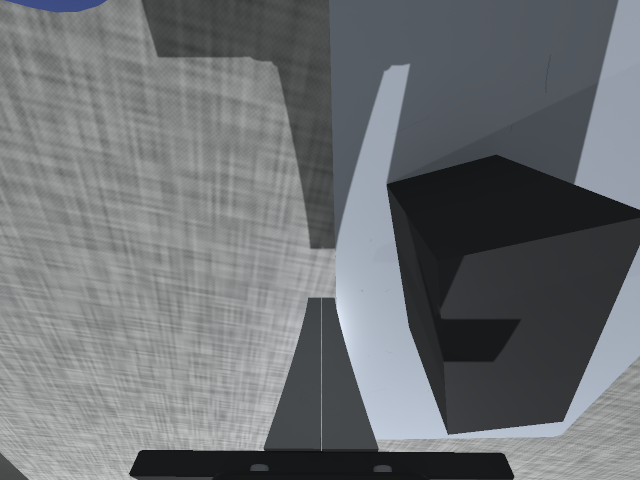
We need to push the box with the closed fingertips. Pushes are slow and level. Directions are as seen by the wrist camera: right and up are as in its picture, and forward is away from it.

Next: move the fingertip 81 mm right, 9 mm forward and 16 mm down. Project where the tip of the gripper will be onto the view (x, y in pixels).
(469, 327)

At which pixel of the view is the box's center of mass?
(471, 298)

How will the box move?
It slides, and turns counterclockwise by about 35° (seen from above).
